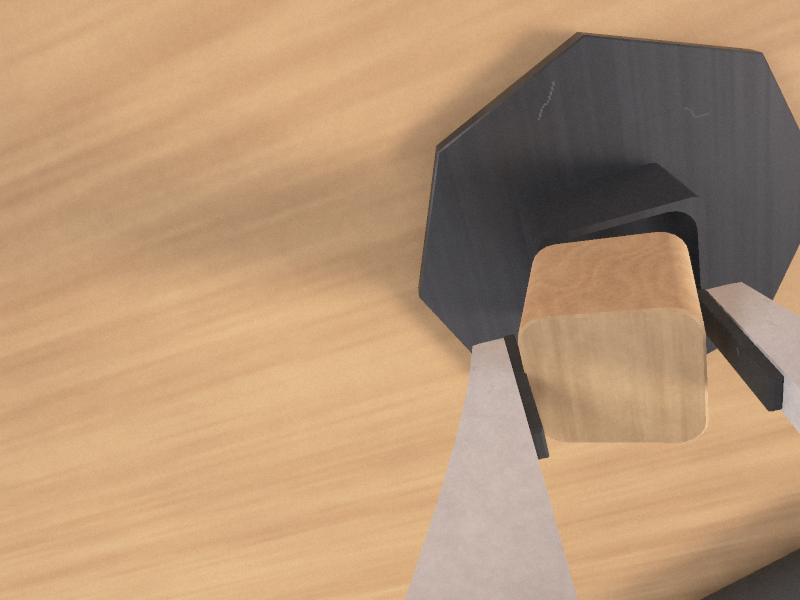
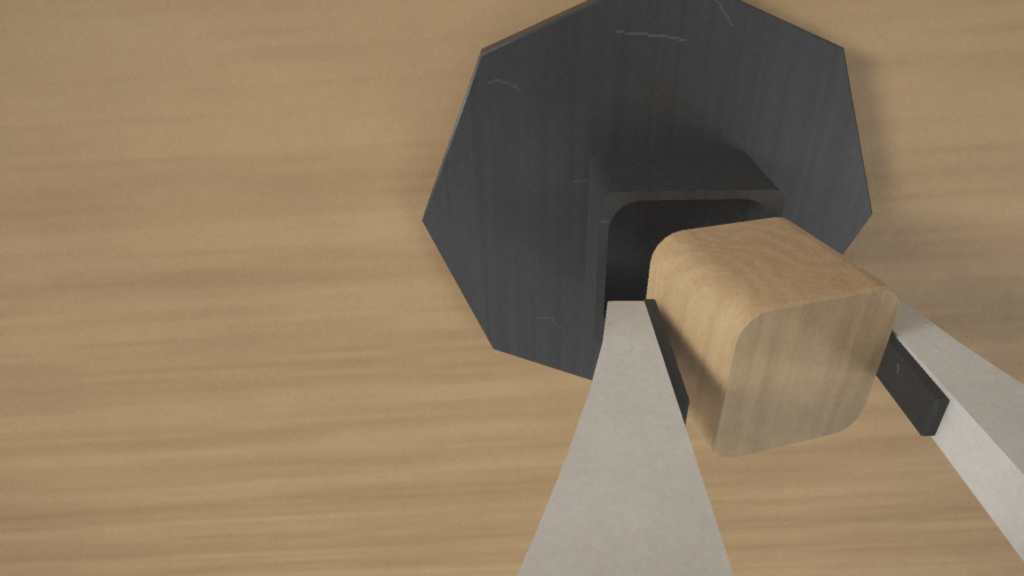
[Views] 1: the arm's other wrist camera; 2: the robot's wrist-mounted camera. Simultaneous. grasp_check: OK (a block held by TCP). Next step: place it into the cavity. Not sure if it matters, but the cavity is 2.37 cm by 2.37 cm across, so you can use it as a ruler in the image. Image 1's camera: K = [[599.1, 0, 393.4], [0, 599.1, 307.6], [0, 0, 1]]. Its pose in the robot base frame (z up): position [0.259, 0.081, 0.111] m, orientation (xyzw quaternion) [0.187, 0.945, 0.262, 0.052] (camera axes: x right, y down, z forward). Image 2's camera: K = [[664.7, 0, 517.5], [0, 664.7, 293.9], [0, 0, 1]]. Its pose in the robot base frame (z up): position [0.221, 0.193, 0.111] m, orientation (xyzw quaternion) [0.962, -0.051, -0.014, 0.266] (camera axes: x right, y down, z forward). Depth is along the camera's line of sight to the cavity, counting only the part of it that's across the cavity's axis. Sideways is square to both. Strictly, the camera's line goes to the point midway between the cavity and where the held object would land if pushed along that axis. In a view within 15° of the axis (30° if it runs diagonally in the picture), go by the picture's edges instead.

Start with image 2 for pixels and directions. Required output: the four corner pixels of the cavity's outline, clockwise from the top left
(610, 201), (775, 198), (749, 335), (602, 337)
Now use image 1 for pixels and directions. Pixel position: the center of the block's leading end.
(611, 300)
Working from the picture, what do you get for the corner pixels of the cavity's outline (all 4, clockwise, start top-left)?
(545, 245), (696, 204), (703, 326), (568, 358)
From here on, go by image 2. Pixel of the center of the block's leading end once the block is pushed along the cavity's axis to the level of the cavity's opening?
(707, 279)
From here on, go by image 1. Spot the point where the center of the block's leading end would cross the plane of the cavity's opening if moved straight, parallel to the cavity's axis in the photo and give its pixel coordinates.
(603, 286)
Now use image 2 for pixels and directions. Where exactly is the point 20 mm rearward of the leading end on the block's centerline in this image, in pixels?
(801, 374)
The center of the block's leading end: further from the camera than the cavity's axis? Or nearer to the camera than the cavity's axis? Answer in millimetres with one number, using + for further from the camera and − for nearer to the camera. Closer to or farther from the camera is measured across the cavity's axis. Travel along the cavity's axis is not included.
3
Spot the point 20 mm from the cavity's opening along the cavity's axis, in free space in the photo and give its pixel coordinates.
(717, 348)
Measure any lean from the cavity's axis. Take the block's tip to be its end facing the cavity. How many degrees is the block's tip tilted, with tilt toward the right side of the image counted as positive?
-15°
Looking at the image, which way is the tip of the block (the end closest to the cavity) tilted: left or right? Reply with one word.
left
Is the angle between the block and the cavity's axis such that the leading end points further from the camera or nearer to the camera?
nearer
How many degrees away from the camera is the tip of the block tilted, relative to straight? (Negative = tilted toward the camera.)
-9°
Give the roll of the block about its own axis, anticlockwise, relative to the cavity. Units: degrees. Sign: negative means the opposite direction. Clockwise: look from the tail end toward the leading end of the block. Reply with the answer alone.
-1
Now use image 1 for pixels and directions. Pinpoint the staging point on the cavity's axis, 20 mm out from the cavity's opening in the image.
(675, 356)
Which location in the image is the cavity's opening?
(627, 287)
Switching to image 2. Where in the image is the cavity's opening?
(683, 272)
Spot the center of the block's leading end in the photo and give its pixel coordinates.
(715, 293)
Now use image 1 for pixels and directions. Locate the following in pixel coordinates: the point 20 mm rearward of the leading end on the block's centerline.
(612, 380)
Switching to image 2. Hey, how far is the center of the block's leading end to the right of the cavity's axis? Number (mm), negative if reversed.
3
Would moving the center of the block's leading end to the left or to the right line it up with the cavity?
left
